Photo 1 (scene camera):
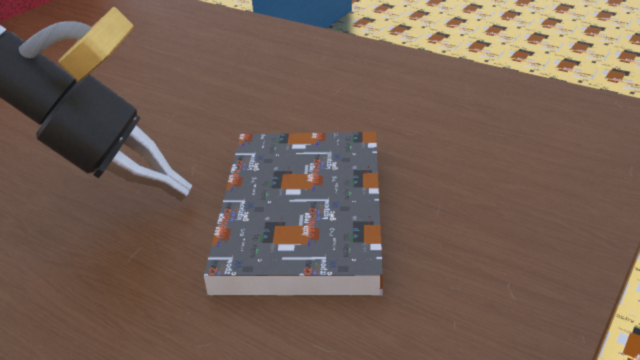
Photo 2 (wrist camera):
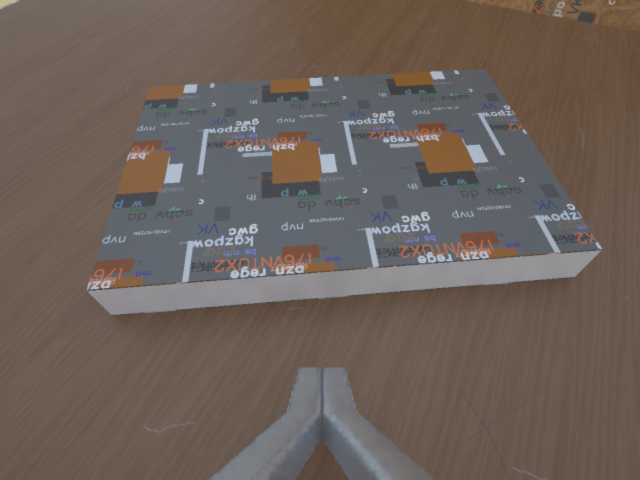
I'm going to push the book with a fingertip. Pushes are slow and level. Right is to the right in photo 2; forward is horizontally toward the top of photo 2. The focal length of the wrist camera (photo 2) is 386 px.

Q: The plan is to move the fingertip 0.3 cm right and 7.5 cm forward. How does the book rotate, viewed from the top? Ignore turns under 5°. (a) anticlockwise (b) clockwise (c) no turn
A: c

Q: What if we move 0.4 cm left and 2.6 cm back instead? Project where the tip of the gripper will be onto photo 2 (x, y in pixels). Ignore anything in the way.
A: (310, 465)

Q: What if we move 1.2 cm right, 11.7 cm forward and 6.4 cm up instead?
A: (349, 41)

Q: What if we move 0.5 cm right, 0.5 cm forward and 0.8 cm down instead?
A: (334, 375)
